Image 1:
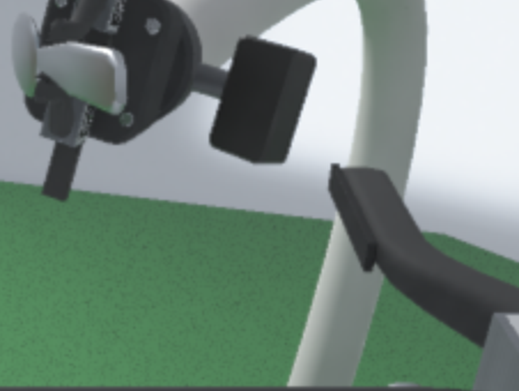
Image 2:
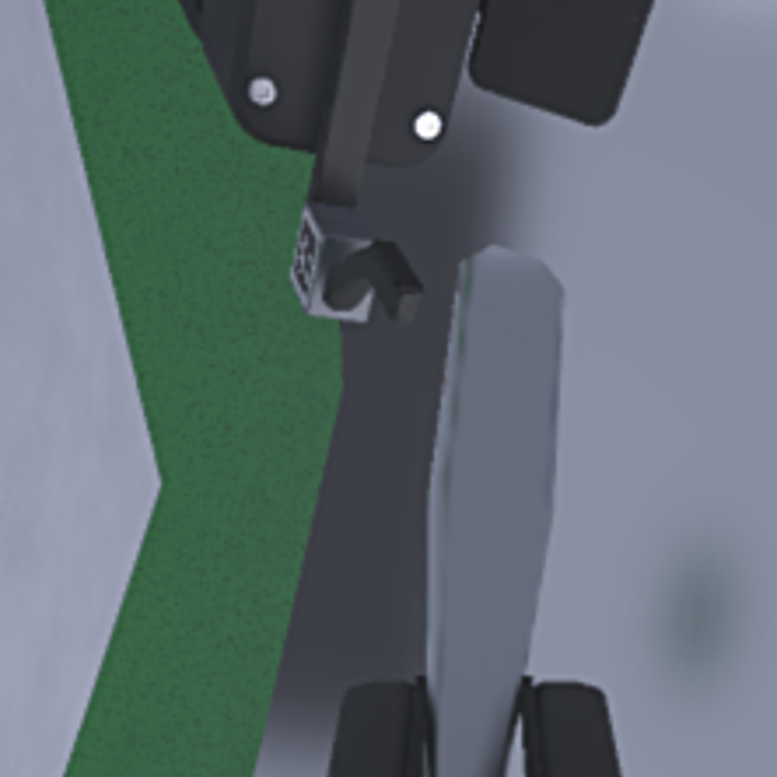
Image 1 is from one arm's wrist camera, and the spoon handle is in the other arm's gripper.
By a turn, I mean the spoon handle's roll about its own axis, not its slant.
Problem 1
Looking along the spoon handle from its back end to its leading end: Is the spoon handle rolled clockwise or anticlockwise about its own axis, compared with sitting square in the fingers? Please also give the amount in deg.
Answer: 17 degrees clockwise
